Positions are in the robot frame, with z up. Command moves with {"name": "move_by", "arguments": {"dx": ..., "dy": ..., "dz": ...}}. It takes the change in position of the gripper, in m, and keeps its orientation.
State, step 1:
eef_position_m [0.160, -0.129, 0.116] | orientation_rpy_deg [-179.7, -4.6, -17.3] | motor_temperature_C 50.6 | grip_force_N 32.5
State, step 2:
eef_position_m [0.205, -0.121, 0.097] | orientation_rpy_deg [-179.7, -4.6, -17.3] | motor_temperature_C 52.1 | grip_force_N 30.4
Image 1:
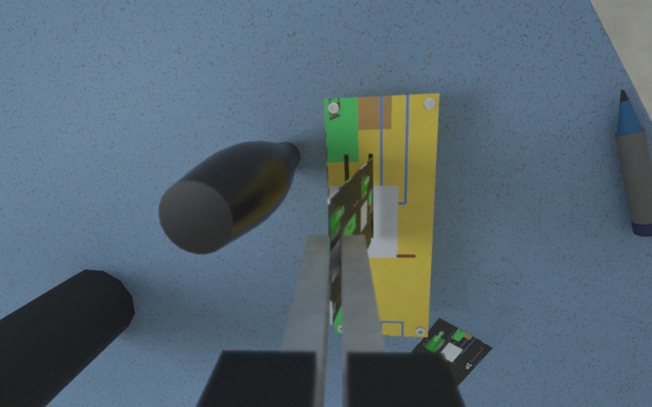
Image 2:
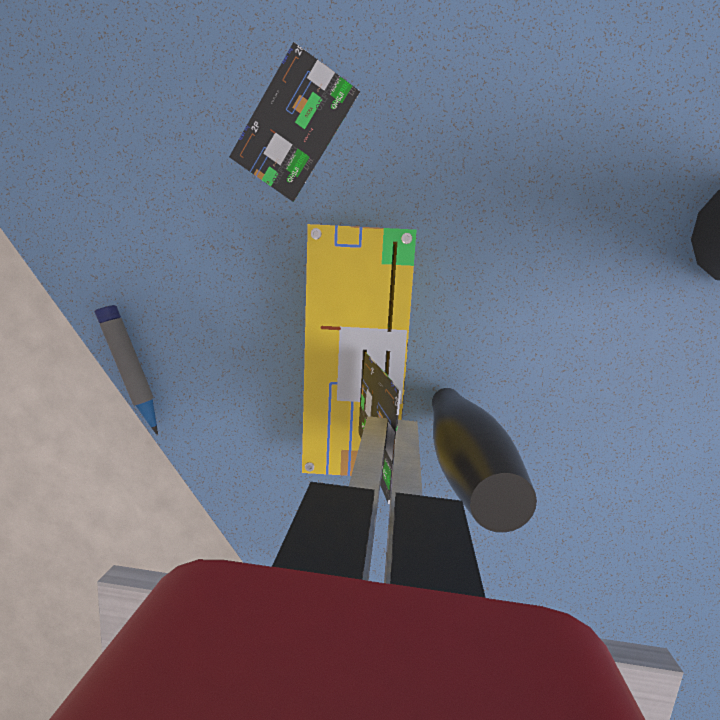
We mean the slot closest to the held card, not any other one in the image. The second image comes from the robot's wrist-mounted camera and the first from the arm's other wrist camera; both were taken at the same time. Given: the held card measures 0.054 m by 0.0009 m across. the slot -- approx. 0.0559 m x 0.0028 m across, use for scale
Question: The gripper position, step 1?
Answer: [0.160, -0.129, 0.116]

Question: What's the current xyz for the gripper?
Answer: [0.205, -0.121, 0.097]
